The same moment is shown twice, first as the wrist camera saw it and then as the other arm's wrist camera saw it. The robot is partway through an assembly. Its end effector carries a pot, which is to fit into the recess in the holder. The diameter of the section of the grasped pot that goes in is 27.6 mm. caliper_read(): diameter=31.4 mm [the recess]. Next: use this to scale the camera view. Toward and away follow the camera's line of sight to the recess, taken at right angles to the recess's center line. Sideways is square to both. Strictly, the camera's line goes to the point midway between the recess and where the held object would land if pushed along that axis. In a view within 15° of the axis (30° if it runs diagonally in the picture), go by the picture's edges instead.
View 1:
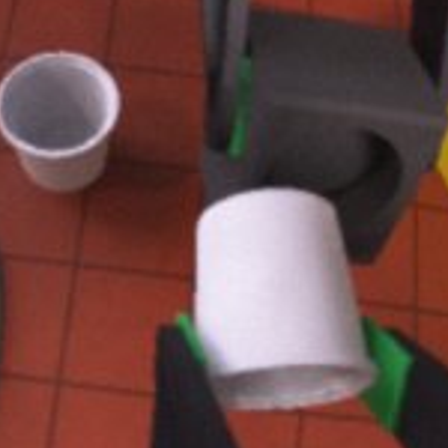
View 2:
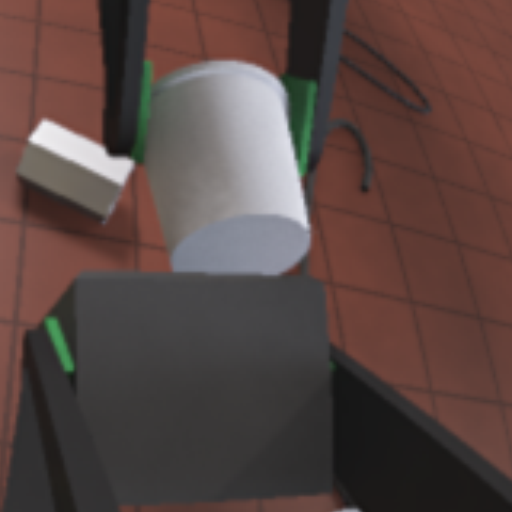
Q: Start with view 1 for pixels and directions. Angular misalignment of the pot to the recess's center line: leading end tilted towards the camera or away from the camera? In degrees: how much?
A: towards, 14°
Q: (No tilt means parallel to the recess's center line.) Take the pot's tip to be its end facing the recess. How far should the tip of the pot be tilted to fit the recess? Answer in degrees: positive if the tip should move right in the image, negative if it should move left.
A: -7°
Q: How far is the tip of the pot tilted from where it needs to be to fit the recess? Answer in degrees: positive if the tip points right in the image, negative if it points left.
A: +7°
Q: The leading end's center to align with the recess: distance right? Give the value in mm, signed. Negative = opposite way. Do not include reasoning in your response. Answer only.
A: 15.4
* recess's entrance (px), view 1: x=333, y=185
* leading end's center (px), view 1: x=266, y=223
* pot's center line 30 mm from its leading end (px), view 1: x=280, y=372
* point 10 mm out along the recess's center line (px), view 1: x=344, y=220
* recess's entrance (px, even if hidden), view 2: x=172, y=296
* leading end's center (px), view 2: x=241, y=253
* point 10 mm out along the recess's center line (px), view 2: x=169, y=242
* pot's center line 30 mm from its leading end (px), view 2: x=211, y=130
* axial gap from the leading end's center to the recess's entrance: 9.2 mm
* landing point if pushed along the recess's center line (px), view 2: x=244, y=301
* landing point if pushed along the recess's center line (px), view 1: x=259, y=190
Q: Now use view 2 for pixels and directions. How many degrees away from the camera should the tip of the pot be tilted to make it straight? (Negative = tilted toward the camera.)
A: 15°
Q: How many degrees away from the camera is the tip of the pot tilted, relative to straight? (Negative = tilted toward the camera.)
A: -15°
